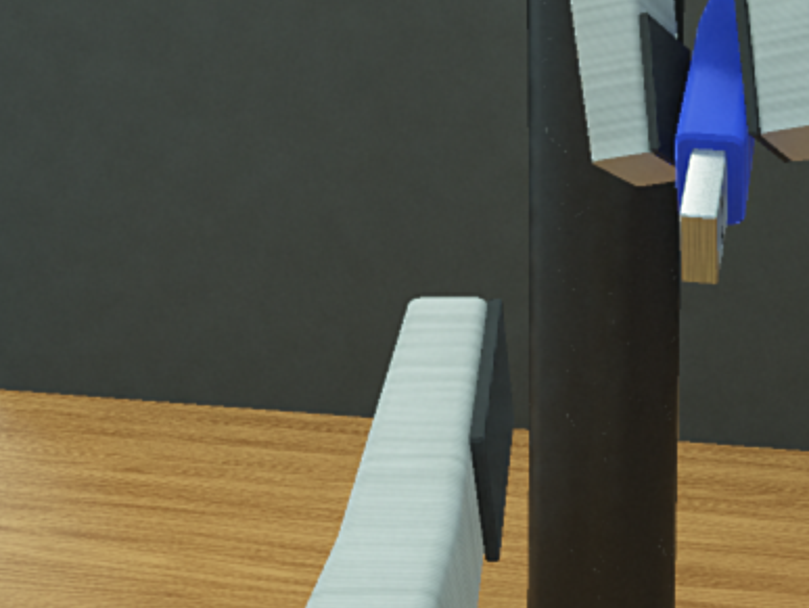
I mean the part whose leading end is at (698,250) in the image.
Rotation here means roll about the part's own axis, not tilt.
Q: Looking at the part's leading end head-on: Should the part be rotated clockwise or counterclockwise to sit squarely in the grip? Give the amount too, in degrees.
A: counterclockwise, 17°
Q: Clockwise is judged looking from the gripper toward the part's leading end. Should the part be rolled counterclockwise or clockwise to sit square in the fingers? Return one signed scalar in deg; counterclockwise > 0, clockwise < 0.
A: -17
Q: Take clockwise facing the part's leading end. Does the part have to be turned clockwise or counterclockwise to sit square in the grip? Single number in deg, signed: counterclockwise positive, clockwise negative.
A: 17
